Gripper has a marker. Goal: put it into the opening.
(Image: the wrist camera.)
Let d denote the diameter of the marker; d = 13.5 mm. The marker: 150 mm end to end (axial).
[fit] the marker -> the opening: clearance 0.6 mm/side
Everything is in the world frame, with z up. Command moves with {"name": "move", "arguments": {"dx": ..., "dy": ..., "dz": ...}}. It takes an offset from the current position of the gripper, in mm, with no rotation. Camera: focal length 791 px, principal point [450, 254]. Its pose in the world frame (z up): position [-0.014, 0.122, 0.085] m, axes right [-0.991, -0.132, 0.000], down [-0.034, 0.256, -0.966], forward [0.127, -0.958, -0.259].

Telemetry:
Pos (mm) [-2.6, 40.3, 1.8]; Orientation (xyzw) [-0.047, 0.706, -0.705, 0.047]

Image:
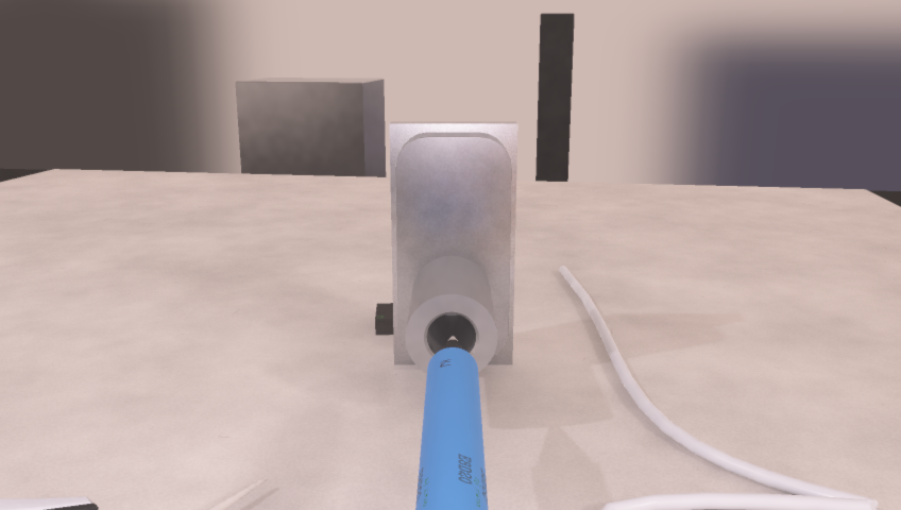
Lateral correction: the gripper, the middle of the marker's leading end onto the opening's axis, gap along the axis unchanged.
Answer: {"name": "move", "arguments": {"dx": 0.4, "dy": 0.1, "dz": -0.4}}
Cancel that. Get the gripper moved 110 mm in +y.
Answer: {"name": "move", "arguments": {"dx": 0.0, "dy": 110.0, "dz": 0.0}}
